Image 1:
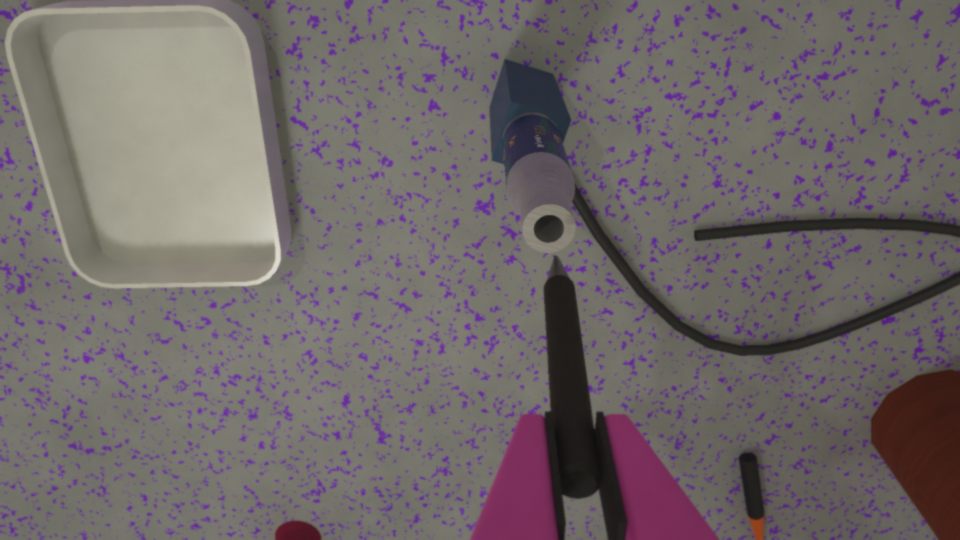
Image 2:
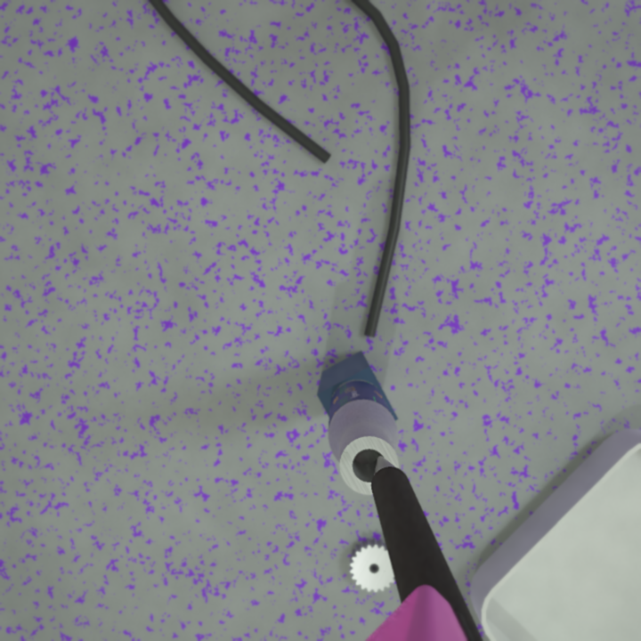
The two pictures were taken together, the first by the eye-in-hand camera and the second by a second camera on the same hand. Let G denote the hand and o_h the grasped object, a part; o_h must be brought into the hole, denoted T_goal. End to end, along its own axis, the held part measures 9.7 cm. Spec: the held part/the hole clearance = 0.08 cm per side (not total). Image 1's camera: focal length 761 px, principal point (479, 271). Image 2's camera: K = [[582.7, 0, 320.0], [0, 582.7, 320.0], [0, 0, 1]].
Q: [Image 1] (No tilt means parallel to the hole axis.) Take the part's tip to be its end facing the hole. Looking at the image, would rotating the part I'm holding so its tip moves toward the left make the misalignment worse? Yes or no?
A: No
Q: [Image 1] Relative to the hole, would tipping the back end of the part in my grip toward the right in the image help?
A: Yes
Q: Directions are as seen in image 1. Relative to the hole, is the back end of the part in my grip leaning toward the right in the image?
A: No
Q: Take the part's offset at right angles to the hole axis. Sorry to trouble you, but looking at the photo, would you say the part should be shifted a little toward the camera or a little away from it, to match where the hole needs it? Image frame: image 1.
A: toward
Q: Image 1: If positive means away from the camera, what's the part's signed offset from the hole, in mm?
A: +5.2 mm
